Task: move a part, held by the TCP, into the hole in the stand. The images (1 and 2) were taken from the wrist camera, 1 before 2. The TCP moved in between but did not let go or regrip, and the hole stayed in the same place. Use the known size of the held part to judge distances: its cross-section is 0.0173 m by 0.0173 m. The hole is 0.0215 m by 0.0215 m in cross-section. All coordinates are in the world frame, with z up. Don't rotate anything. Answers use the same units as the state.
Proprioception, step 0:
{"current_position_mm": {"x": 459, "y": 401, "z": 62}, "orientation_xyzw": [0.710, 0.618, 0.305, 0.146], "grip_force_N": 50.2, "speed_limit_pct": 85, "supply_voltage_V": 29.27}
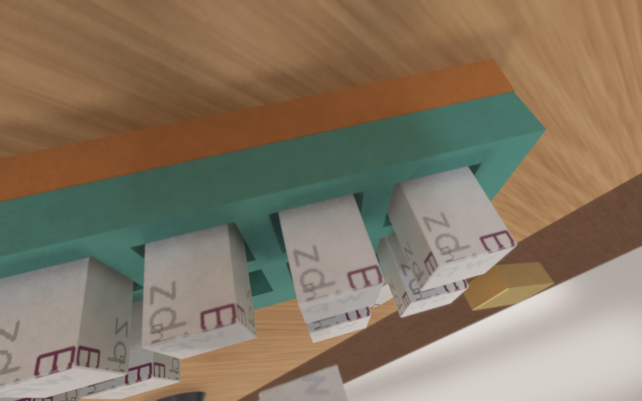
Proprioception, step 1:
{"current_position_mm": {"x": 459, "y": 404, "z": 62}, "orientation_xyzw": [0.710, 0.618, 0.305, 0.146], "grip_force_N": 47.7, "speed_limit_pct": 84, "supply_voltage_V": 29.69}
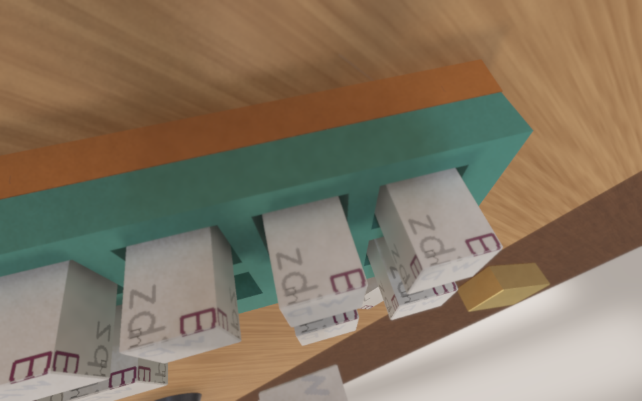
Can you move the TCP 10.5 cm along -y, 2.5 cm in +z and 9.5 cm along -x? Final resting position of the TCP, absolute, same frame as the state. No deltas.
{"x": 364, "y": 299, "z": 87}

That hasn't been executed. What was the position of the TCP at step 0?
{"x": 459, "y": 401, "z": 62}
